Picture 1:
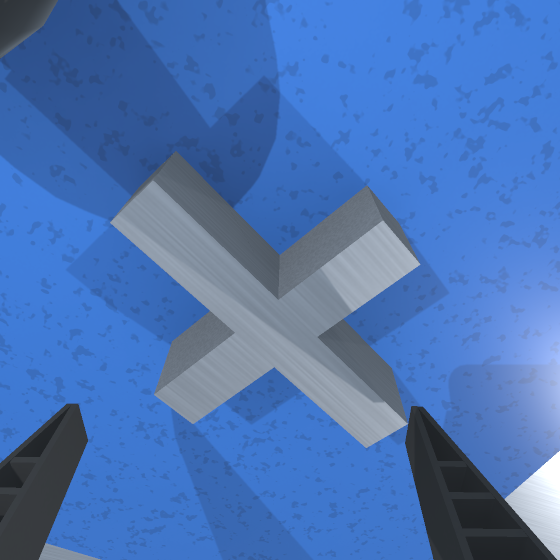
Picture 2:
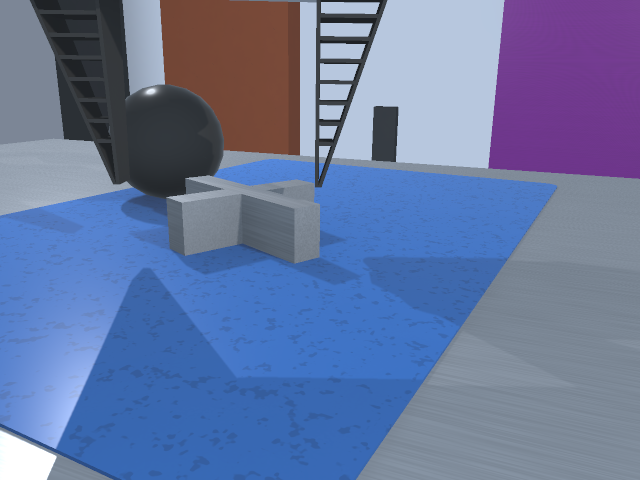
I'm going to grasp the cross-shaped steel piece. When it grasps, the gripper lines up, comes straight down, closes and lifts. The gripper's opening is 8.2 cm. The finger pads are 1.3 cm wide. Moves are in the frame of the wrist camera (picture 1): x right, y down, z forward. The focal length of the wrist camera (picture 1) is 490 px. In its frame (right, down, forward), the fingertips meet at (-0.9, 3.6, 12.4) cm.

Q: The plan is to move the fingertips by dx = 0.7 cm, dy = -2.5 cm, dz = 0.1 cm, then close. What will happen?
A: It's held firmly, and lifts cleanly.

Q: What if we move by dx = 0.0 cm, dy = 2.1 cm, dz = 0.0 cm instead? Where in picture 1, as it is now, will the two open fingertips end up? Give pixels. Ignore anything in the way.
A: (83, 506) and (408, 509)
